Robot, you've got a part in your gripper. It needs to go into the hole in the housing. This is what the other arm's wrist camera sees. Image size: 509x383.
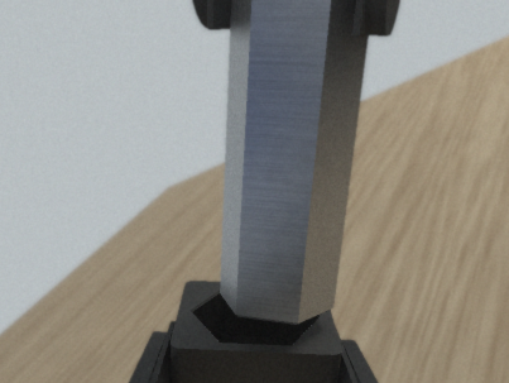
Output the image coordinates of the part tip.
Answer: x=275, y=302
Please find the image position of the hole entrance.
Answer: x=255, y=313
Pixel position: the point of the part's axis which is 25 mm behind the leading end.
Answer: x=285, y=183
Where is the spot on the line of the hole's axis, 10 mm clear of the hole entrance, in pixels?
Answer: x=258, y=271
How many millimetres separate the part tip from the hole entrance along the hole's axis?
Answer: 3.4 mm
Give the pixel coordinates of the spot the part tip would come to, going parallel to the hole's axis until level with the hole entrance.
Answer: x=274, y=316
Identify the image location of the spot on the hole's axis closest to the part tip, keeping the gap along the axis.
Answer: x=256, y=299
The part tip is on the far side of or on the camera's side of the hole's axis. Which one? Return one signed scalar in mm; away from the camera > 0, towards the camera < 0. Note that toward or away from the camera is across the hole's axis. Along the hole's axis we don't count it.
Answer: -1.0
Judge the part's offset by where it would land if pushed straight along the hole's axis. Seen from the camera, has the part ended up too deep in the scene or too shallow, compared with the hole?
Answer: Too shallow
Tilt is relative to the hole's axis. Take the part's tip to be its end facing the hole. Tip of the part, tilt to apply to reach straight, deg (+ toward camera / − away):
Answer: -7°
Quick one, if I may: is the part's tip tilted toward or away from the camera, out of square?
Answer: Toward
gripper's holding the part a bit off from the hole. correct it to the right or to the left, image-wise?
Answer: to the left
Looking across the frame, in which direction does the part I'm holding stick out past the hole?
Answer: To the right.
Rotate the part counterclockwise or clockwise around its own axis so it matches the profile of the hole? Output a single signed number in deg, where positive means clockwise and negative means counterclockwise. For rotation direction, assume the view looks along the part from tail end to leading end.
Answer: -13
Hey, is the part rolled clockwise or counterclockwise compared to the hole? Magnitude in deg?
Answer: 13 degrees clockwise
